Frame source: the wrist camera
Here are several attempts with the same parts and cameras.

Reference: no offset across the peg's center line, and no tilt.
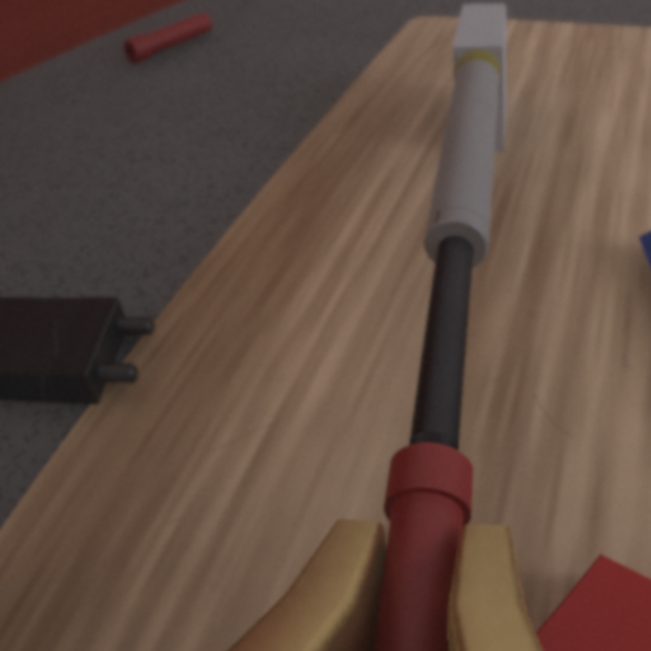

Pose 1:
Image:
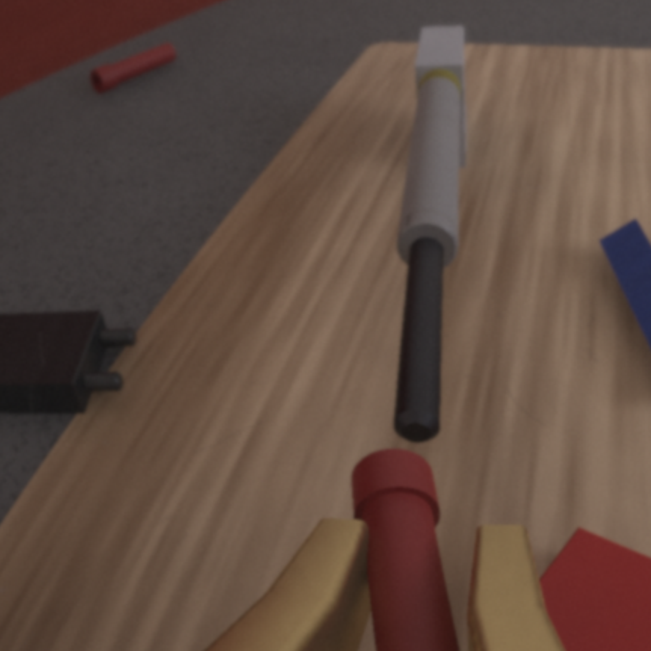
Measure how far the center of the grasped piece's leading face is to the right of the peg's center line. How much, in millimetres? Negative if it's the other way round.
-3.6

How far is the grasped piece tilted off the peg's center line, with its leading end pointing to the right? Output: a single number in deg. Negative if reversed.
-7.6

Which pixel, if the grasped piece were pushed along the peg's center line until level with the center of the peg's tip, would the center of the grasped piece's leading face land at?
[395, 433]

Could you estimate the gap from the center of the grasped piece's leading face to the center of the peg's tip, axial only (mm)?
9.9 mm

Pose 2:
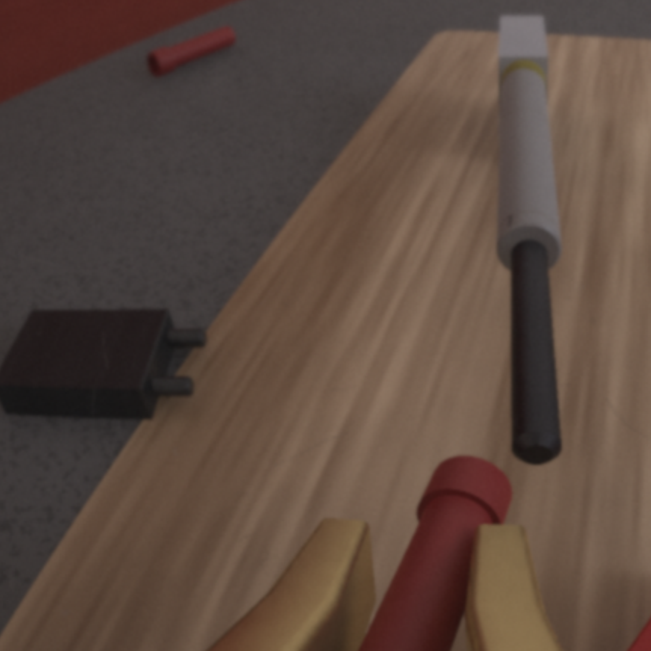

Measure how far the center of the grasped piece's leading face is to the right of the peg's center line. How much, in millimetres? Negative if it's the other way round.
-10.1

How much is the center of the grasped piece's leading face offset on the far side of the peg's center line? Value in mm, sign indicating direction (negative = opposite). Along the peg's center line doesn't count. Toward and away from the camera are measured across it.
5.7

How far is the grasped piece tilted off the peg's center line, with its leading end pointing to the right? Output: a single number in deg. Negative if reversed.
11.8

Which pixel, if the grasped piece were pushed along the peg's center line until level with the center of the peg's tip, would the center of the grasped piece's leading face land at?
[472, 477]

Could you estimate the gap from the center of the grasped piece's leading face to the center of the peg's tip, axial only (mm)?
1.9 mm

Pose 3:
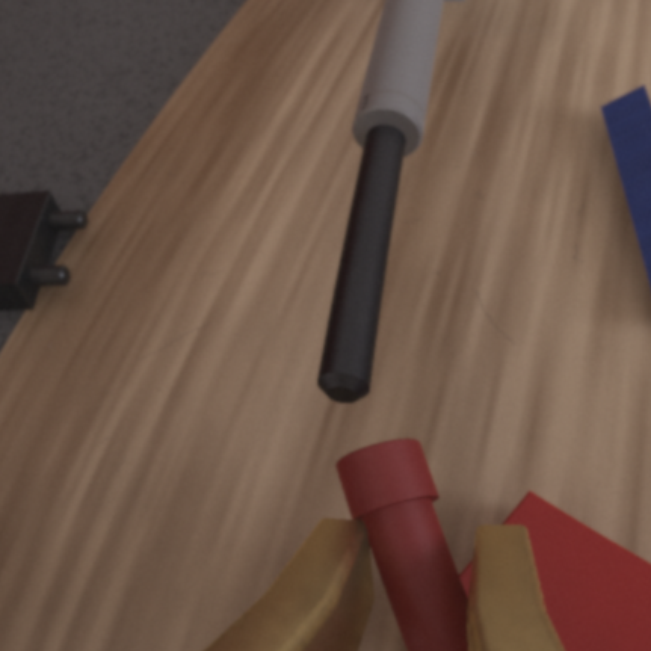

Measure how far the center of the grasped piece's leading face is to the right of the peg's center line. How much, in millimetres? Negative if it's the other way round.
6.2

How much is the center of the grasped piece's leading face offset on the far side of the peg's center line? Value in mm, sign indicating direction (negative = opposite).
3.9

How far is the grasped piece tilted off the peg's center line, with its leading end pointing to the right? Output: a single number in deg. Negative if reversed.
-23.0

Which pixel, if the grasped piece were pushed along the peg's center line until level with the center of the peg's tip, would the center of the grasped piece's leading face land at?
[381, 413]

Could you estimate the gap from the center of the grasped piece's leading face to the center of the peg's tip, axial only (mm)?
6.8 mm

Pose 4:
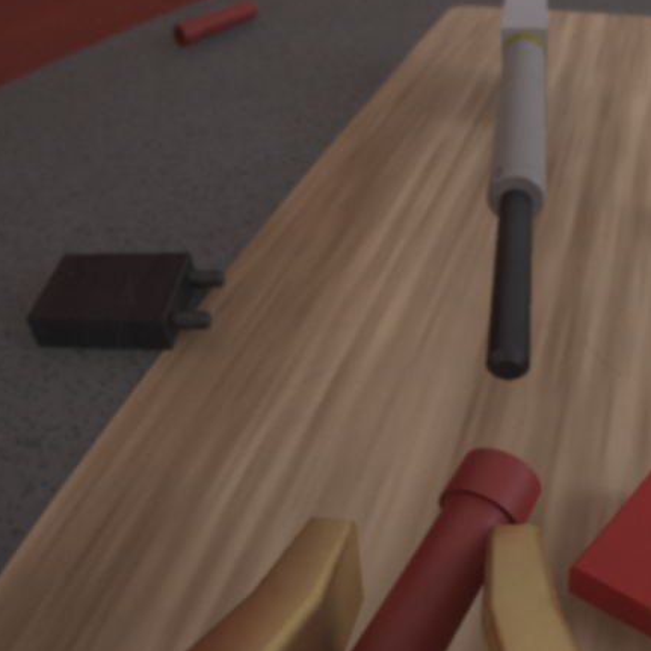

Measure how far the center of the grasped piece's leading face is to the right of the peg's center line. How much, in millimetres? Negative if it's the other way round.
0.0

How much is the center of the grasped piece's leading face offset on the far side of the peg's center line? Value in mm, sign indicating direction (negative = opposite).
0.0

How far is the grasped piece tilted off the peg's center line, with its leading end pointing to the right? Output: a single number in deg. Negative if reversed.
21.4

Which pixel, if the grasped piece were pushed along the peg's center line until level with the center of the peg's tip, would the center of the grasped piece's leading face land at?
[507, 370]

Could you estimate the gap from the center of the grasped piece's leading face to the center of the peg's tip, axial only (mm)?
24.0 mm

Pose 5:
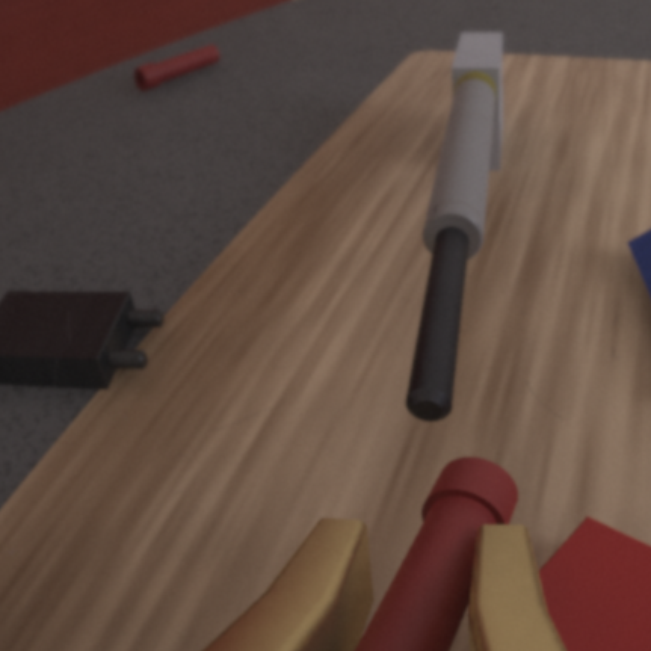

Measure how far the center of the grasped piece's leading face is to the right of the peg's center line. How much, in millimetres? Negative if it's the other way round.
9.4

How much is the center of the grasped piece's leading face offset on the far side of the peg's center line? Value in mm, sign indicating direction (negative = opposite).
3.6

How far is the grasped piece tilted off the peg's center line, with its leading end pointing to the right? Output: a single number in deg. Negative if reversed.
14.0

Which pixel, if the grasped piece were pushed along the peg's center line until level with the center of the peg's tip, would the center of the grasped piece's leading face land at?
[481, 431]

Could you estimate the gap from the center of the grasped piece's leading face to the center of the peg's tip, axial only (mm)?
13.3 mm

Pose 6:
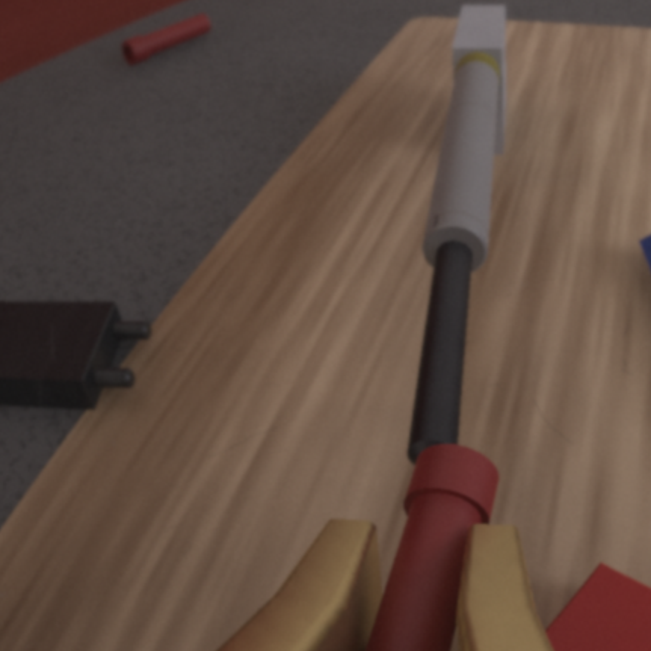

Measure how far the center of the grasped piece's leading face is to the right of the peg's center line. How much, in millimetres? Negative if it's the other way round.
4.3

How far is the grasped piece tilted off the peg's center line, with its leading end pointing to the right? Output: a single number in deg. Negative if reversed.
8.8

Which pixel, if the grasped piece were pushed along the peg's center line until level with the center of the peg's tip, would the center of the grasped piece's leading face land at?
[458, 464]

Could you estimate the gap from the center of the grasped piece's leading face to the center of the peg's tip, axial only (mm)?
1.1 mm
